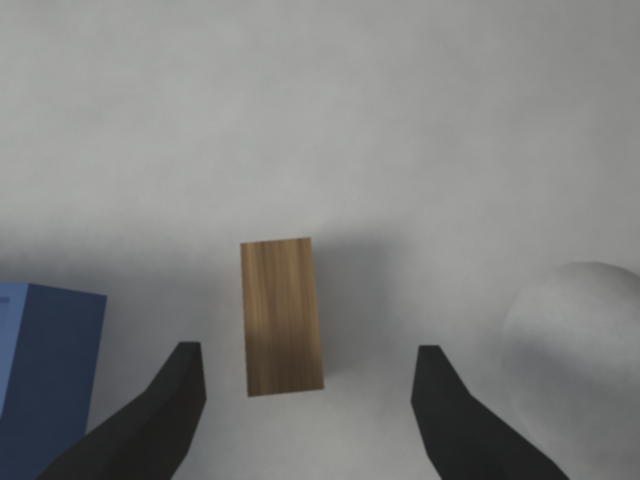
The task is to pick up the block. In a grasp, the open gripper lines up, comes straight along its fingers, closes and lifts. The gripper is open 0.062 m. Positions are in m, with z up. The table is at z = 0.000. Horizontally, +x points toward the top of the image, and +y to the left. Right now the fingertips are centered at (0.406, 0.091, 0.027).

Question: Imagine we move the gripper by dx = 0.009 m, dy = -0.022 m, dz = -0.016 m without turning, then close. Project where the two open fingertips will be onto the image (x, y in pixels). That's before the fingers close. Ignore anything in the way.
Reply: (284, 339) and (463, 341)

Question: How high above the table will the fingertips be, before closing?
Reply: 0.010 m

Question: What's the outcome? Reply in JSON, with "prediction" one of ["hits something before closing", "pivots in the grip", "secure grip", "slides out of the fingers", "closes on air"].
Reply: {"prediction": "hits something before closing"}

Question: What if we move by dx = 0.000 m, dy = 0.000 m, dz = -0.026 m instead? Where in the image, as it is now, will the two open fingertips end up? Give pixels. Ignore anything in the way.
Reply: (223, 365) and (395, 367)
